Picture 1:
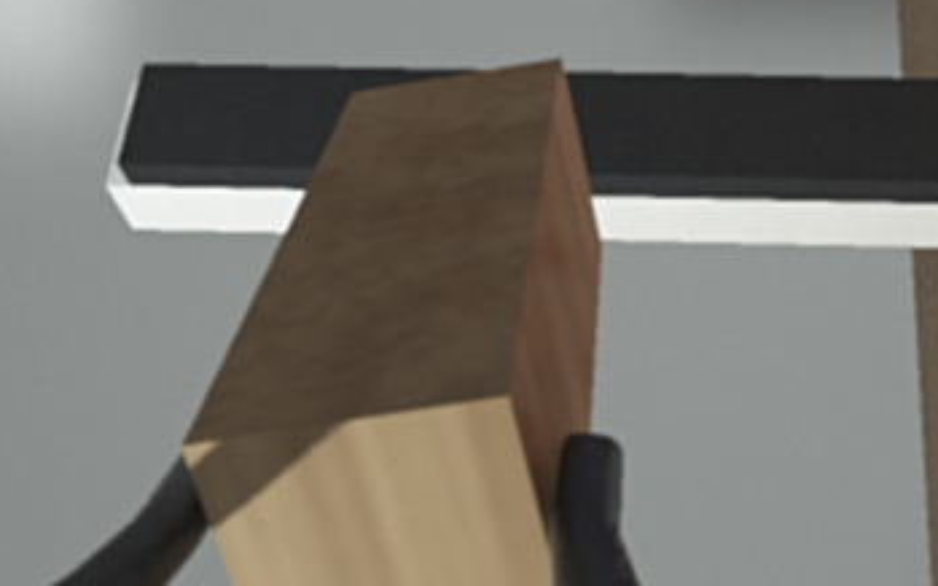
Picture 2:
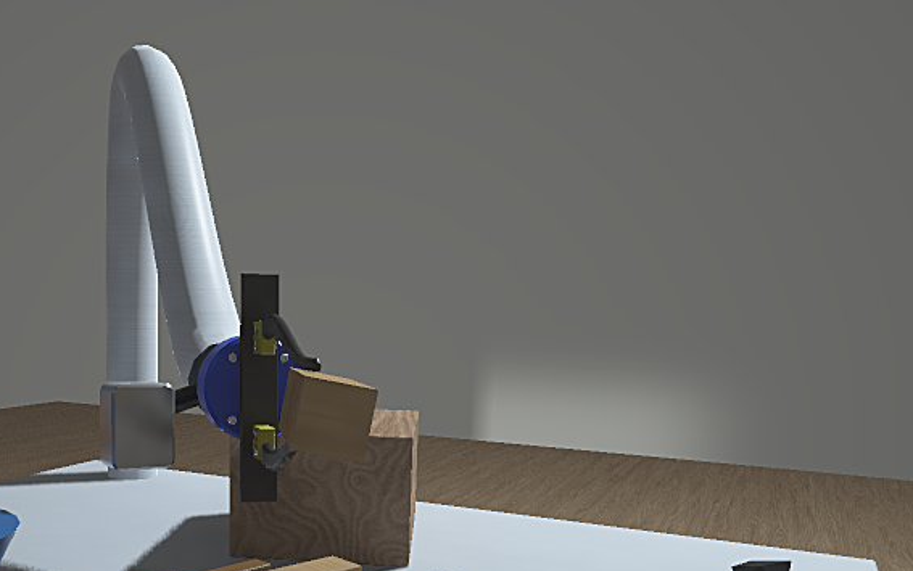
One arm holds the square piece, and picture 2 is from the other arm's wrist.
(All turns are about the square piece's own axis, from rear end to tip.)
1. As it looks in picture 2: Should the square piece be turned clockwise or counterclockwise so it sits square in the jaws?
Counterclockwise

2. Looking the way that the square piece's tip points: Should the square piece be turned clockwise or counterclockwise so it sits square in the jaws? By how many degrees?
Clockwise, 10°
